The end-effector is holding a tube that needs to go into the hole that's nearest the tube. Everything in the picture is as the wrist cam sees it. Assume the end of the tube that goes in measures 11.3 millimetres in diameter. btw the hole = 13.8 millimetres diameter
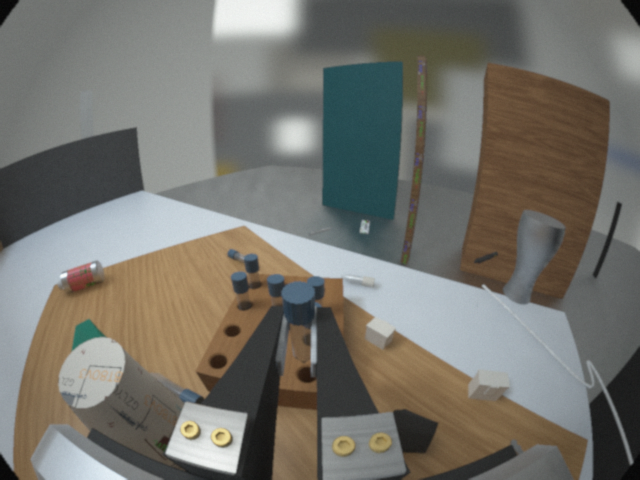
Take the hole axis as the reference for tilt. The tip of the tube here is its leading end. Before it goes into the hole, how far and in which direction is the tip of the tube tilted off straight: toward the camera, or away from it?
6° away from the camera
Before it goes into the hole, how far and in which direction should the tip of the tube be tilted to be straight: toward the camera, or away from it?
6° toward the camera
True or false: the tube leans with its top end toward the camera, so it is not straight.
True
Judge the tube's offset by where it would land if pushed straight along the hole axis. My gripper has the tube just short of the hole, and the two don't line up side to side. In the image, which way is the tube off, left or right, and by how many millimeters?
Left, 1.8 mm
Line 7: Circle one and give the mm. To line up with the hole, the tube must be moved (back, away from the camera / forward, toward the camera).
Back, away from the camera, 4.8 mm
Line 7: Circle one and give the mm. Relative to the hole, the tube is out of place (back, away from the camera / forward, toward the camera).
Forward, toward the camera, 4.8 mm
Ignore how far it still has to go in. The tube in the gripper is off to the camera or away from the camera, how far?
To the camera, 4.8 mm.
